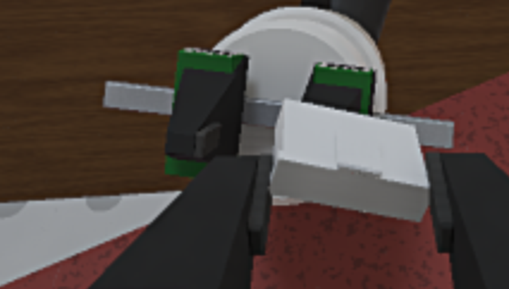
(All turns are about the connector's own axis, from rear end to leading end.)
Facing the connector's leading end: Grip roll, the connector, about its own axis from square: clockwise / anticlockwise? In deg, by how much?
18 deg anticlockwise
